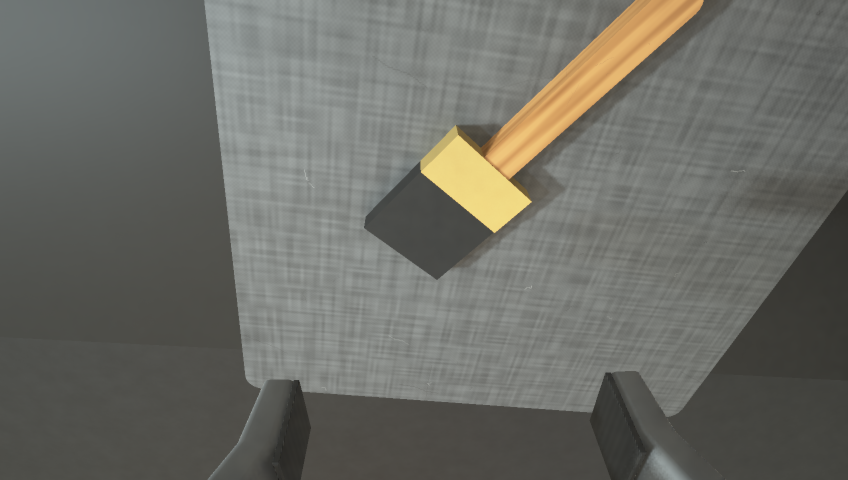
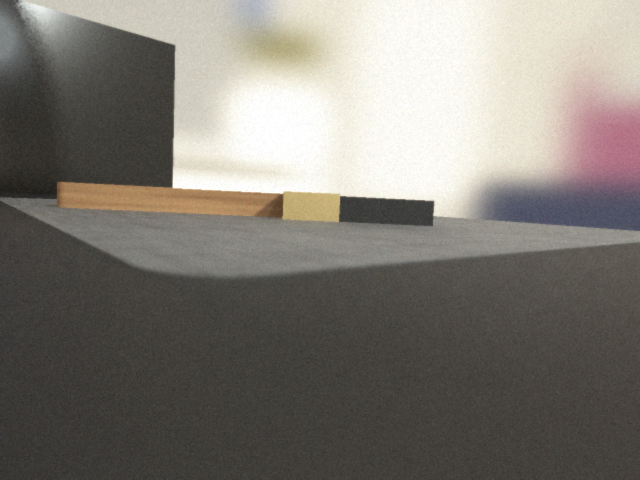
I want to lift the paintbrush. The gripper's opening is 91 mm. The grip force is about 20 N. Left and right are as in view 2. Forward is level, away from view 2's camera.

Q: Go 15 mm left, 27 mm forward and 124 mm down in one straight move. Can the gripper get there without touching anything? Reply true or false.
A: false
